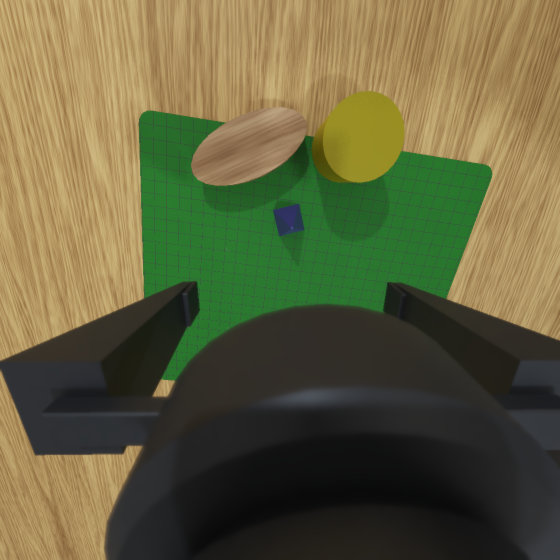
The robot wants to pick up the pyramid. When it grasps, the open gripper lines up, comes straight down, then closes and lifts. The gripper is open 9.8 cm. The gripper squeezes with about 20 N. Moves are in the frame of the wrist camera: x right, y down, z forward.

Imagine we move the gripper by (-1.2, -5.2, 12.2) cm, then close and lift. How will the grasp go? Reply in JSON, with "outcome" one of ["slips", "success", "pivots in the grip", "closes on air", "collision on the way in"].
{"outcome": "success"}

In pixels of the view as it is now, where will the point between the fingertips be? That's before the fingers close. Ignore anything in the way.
(274, 235)

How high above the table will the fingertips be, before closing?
3.2 cm

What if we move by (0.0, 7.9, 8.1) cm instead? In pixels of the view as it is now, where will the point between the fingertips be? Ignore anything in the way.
(288, 386)

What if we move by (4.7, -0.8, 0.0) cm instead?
(382, 281)
